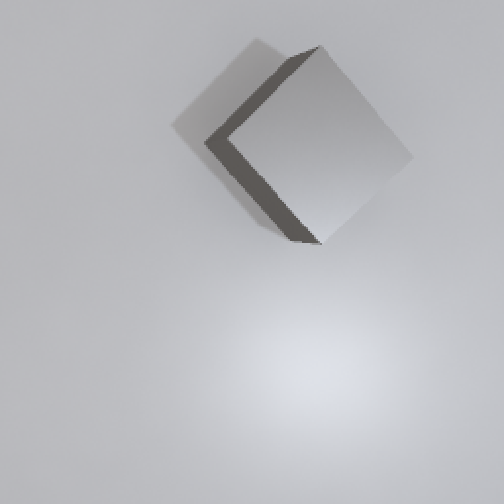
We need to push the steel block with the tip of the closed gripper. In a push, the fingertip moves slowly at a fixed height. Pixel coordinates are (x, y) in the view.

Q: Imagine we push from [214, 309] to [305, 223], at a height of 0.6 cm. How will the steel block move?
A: It slides, and turns counterclockwise by about 25° (seen from above).
